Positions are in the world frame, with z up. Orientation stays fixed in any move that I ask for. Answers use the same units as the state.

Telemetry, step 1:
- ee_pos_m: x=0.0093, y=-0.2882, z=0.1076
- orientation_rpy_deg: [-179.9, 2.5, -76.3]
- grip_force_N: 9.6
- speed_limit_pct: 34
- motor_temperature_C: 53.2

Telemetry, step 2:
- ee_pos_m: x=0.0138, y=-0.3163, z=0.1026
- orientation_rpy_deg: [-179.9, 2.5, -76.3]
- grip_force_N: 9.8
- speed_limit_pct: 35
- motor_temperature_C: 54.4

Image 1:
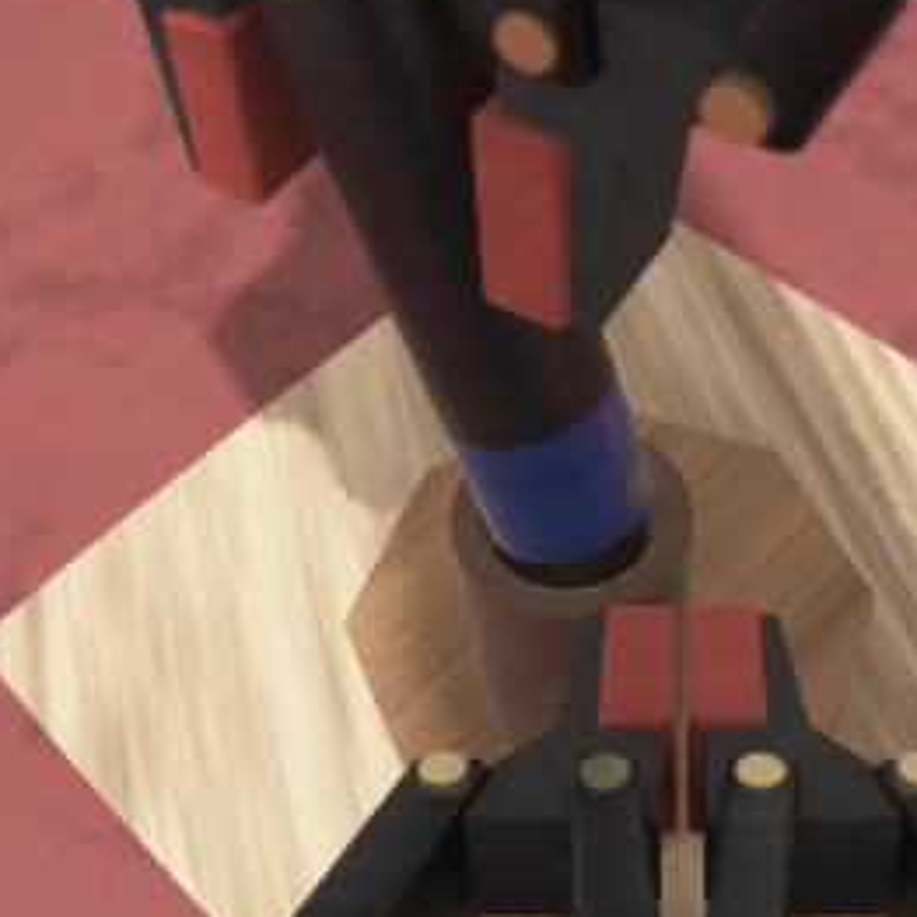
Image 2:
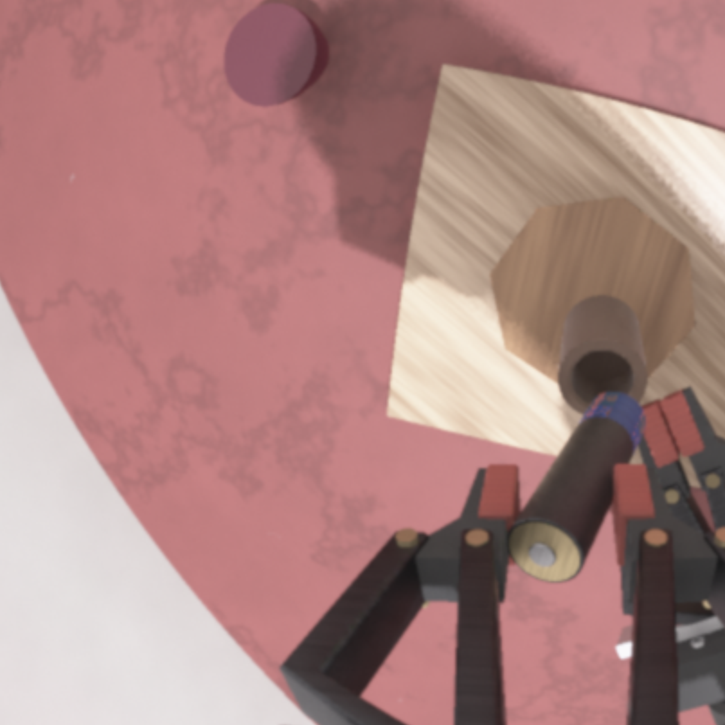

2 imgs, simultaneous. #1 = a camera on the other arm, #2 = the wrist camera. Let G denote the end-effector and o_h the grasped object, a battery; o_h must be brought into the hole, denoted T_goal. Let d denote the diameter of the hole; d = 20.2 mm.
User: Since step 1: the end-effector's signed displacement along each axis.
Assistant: x=0.0045, y=-0.0281, z=-0.0050
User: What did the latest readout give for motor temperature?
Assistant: 54.4 C
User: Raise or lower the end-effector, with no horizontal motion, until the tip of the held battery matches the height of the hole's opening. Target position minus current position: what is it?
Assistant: x=0.0000, y=0.0000, z=-0.0128
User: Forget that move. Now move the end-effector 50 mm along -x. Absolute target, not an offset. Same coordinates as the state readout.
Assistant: x=-0.0362, y=-0.3163, z=0.1026
